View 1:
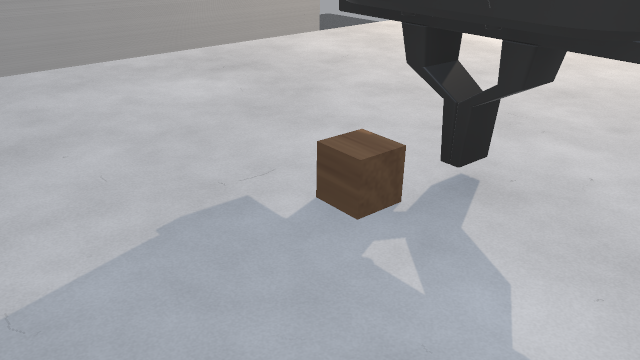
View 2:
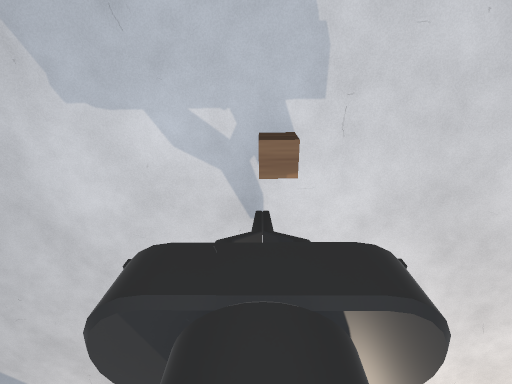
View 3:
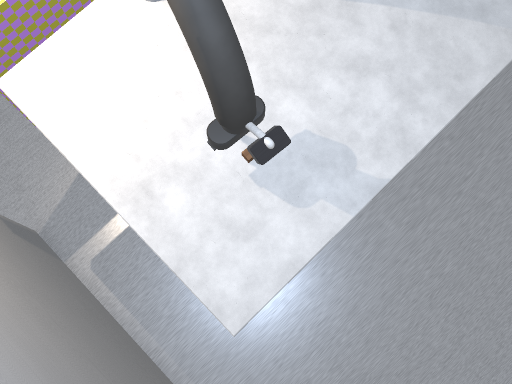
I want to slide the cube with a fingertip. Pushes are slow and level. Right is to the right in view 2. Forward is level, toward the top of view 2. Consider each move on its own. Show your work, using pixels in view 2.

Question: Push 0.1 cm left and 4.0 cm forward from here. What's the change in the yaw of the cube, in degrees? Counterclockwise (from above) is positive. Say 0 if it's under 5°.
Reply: Center of mass: (277, 154)
Path: (262, 223) to (262, 165)
Looking along the push, its line passes 0.9 cm left of the center of mass.
Pushing on the left turns it clockwise.
Answer: -25

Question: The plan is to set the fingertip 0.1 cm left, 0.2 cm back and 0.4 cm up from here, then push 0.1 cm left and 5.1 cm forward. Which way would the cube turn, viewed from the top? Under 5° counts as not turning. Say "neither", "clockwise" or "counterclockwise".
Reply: Center of mass: (277, 154)
Path: (261, 228) to (260, 151)
Looking along the push, its line passes 0.9 cm left of the center of mass.
Pushing on the left turns it clockwise.
Answer: clockwise

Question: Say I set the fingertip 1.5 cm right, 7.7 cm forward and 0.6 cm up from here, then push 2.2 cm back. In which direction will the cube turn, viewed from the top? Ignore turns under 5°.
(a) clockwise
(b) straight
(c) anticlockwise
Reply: Center of mass: (277, 154)
Path: (292, 99) to (291, 141)
Looking along the push, its line passes 0.7 cm left of the center of mass.
Pushing on the left turns it clockwise.
Answer: a

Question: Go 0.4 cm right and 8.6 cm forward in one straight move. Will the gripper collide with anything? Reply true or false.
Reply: Path of the gripper's tip: (262, 223) to (272, 79)
Height above the table: 0.7 cm to 0.7 cm
After 2.8 cm, a finger hits the cube at (267, 178).
Answer: true

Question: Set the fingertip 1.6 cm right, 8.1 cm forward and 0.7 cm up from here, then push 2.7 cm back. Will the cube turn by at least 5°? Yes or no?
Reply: Center of mass: (277, 154)
Path: (297, 91) to (293, 145)
Looking along the push, its line passes 0.8 cm left of the center of mass.
Pushing on the left turns it clockwise.
Answer: Yes
